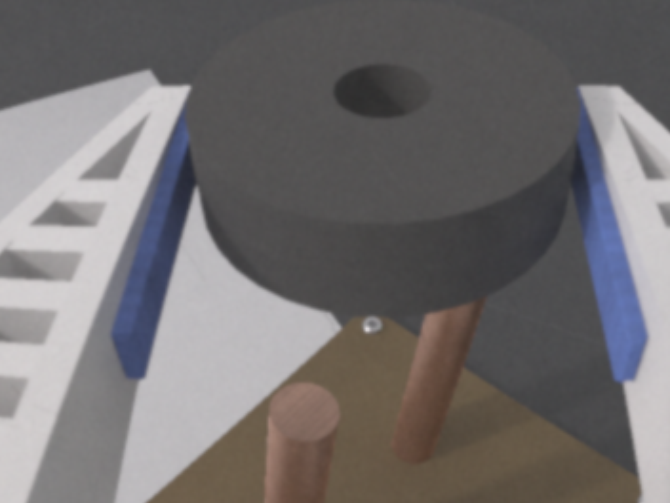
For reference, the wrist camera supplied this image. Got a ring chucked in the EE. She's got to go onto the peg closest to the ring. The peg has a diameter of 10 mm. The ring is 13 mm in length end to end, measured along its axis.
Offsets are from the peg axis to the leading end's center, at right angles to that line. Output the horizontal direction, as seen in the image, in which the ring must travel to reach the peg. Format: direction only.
left
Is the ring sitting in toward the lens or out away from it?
out
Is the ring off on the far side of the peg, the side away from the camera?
Yes
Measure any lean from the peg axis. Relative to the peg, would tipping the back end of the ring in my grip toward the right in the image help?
Yes
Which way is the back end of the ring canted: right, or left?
It's canted left.
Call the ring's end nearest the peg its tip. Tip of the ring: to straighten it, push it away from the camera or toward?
Away
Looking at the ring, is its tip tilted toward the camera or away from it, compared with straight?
toward
